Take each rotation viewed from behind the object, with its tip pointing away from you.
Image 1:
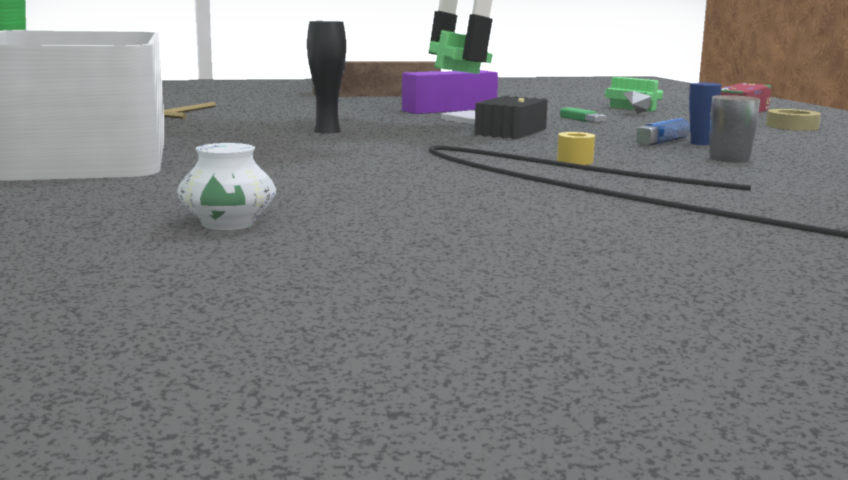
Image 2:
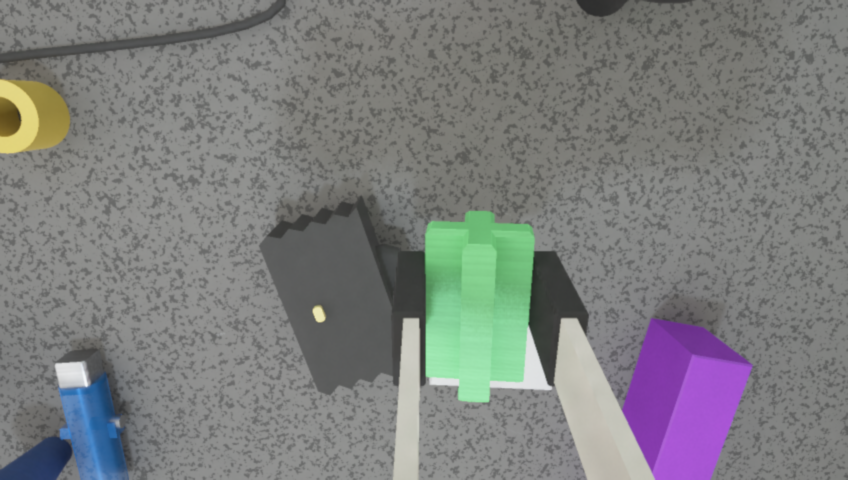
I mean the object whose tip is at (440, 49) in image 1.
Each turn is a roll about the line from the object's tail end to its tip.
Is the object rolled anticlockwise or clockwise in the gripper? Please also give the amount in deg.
6° anticlockwise
